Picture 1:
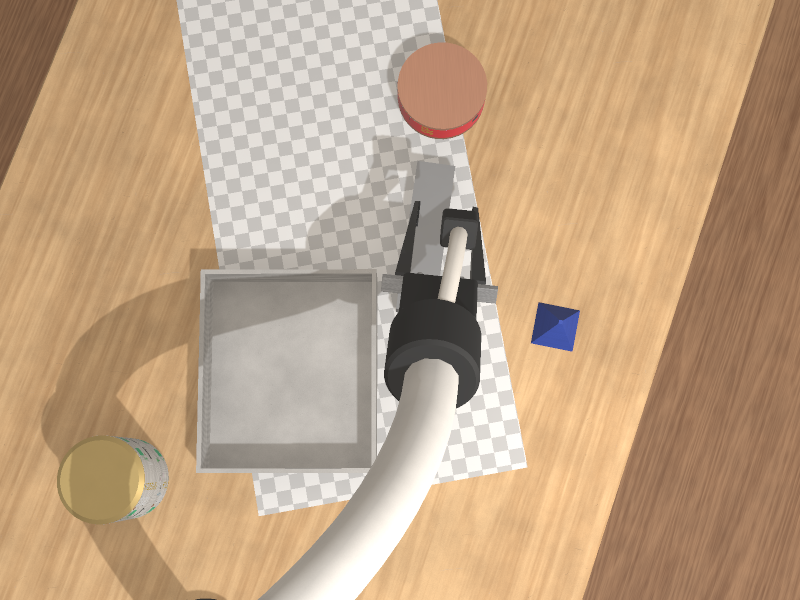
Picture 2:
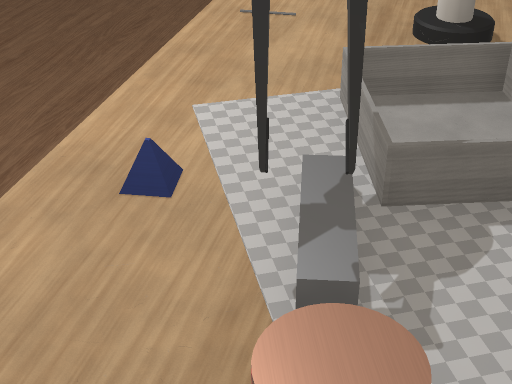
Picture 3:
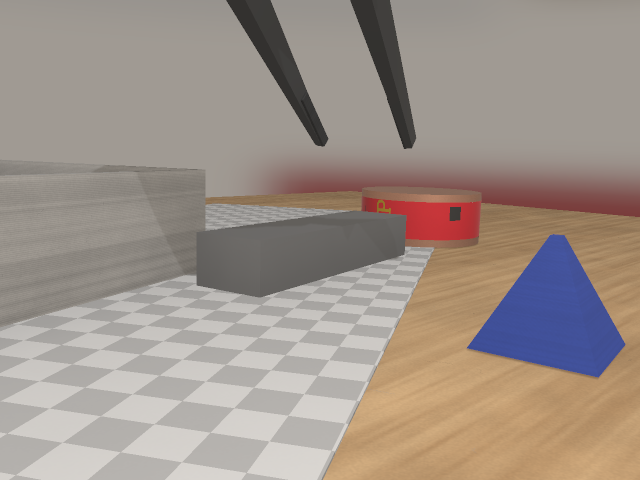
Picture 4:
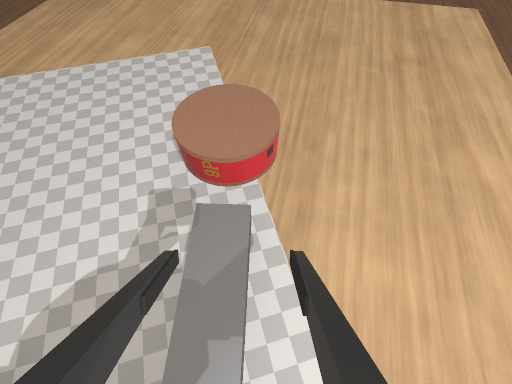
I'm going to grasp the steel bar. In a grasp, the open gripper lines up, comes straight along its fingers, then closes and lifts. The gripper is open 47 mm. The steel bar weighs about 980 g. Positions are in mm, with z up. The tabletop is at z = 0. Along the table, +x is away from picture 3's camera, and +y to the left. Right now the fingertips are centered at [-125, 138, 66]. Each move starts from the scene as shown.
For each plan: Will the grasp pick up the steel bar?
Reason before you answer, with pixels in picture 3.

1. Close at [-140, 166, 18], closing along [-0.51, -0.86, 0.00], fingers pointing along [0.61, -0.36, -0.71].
Open fingertips: [273, 230] and [350, 239]
Their height above the table: 18 mm
Way in: clear.
The fingers overlap it by 11 mm from their tips.
Width at the pads: 36 mm
Once gripped, the pads press on it head-on.
Weight: about 980 g
Center of mass: [316, 245]
The pads can hold that.
Answer: Yes.

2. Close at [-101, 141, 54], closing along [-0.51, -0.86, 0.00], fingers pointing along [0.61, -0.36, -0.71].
Open fingertips: [321, 162] and [394, 165]
Their height above the table: 54 mm
Way in: clear.
Between the pads: nothing. They close 39 mm short of it.
Answer: No.

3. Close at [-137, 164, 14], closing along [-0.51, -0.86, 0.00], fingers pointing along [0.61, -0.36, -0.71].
Open fingertips: [277, 238] and [353, 247]
Their height above the table: 14 mm
Way in: clear.
The fingers overlap it by 18 mm from their tips.
Width at the pads: 36 mm
Once gripped, the pads press on it head-on.
Weight: about 980 g
Center of mass: [316, 245]
The pads can hold that.
Answer: Yes.

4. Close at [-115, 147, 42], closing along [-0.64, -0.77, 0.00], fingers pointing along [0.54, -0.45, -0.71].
Open fingertips: [313, 183] and [381, 189]
Their height above the table: 42 mm
Way in: clear.
Between the pads: nothing. They close 22 mm to the side of it.
Answer: No.

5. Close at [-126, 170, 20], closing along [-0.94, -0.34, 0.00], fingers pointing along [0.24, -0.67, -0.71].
Open fingertips: [290, 223] and [317, 234]
Their height above the table: 20 mm
Way in: a finger hits the steel bar at [303, 226].
Answer: No.
